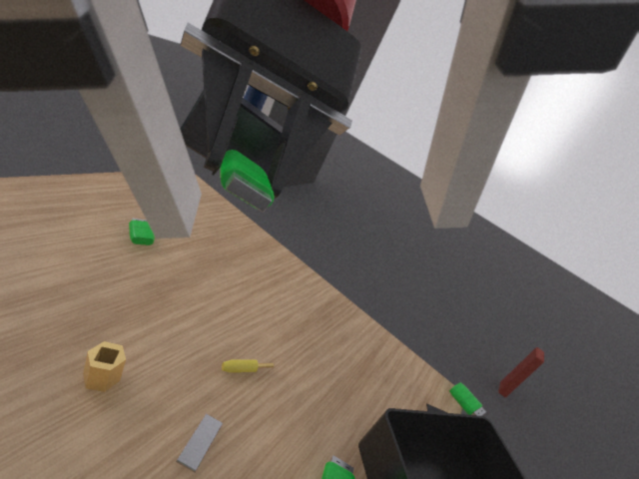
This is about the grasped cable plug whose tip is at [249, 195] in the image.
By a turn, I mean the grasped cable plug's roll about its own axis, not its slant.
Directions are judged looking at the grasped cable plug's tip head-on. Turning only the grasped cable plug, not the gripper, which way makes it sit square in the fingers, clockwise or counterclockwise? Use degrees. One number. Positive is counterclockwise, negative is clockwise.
9.9

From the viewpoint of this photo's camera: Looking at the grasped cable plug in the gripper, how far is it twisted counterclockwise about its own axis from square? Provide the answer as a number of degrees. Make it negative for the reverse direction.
-9.9
